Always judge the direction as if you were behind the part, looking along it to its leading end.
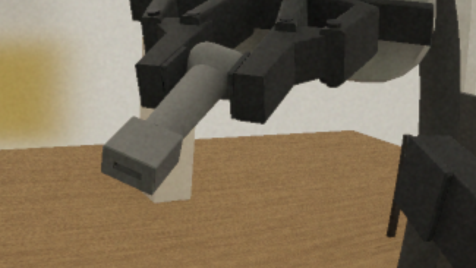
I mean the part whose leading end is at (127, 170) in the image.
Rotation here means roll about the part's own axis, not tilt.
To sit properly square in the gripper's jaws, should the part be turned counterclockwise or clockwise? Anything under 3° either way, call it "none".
clockwise
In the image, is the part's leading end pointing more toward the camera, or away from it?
toward
